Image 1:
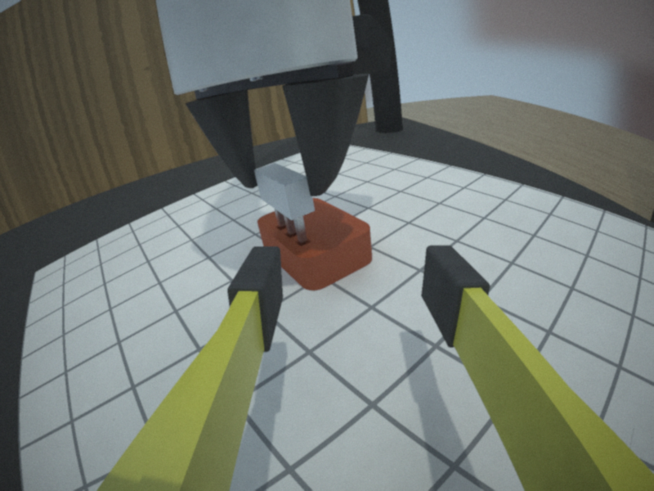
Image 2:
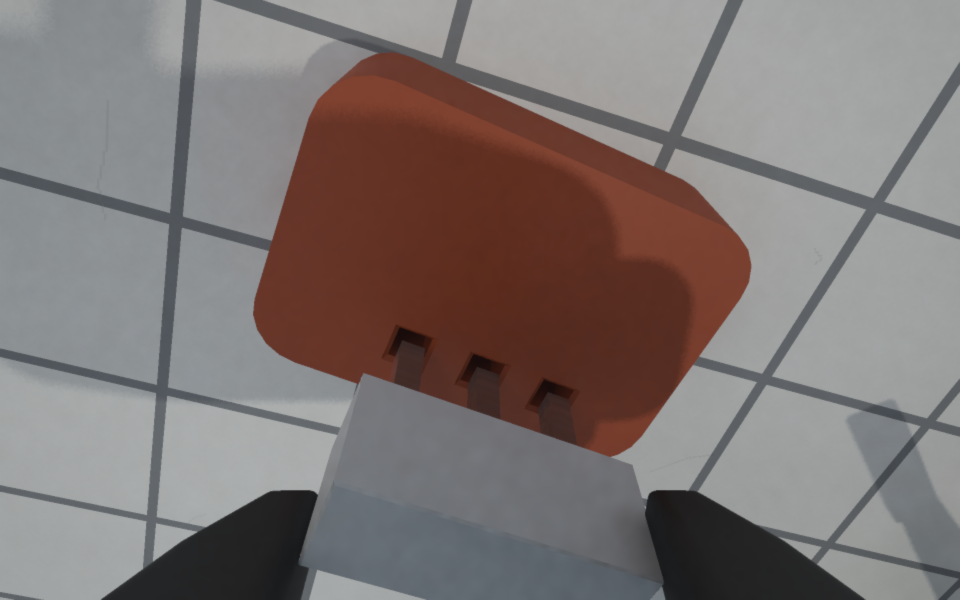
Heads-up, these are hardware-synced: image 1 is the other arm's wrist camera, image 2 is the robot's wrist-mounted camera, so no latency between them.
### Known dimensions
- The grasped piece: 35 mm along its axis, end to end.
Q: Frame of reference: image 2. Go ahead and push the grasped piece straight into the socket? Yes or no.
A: Yes. It's lined up and straight, so push it straight in.

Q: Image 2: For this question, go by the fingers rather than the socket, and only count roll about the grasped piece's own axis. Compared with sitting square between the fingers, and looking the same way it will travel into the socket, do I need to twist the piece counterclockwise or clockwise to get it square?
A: counterclockwise

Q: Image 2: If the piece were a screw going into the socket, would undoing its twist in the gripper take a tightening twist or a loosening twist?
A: It would take a loosening twist of 24 degrees.
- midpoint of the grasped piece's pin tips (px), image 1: [291, 232]
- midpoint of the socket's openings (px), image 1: [292, 233]
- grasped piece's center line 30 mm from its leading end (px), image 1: [280, 181]
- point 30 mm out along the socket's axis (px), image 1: [281, 182]
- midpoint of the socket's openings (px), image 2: [482, 375]
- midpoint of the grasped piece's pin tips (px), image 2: [483, 379]
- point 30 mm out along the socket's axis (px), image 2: [482, 530]
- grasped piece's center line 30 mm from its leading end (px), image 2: [483, 539]
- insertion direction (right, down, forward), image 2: [0.00, -0.48, 0.88]
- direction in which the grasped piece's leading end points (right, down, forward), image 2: [0.00, -0.49, 0.87]
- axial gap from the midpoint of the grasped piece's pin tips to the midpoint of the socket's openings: 1.1 mm
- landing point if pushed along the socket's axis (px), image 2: [483, 375]
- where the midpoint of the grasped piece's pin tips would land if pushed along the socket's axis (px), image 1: [292, 233]
